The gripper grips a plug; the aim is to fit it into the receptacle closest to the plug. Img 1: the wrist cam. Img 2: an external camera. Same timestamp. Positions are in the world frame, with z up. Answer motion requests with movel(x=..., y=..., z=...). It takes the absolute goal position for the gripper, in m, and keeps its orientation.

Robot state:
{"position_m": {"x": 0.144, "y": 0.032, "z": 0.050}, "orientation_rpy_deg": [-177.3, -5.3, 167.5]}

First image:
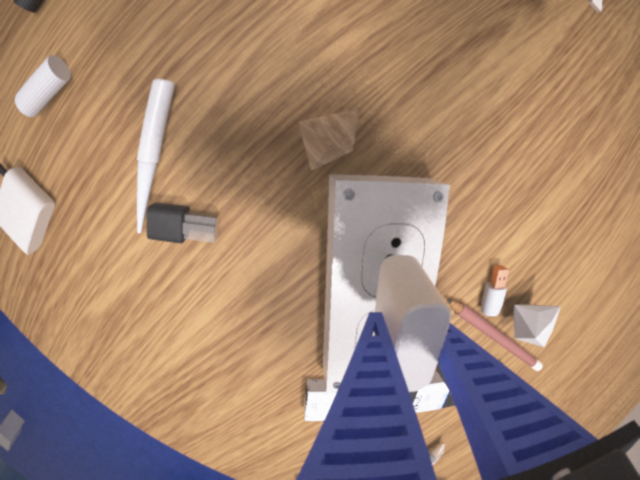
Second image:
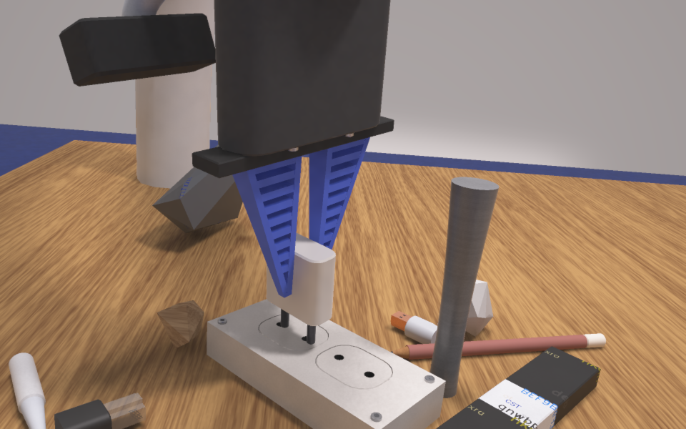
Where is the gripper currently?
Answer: {"x": 0.144, "y": 0.032, "z": 0.050}
